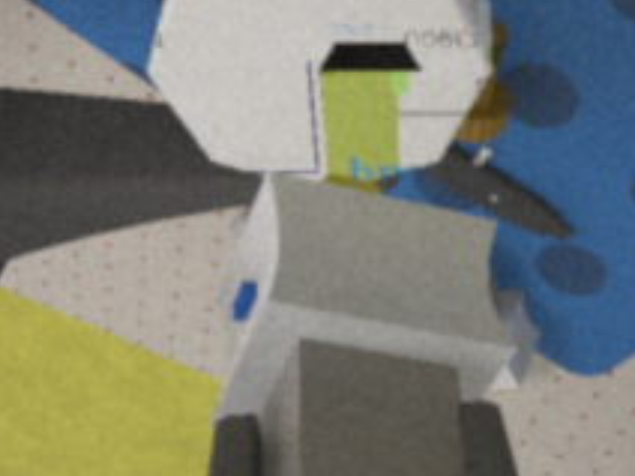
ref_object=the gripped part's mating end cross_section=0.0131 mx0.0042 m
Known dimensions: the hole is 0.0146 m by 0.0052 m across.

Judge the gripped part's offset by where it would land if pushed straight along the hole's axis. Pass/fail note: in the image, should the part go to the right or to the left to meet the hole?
To the right
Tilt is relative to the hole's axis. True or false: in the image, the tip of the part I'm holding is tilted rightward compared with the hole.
False
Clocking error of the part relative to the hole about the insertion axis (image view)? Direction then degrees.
CW 22 deg
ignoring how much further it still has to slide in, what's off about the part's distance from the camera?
it's too far
